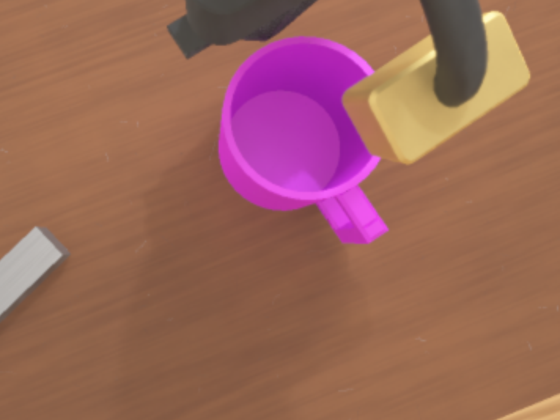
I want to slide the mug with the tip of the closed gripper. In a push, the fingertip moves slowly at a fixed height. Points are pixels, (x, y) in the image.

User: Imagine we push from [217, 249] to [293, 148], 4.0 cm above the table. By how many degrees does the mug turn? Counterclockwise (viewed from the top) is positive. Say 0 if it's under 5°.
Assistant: 0
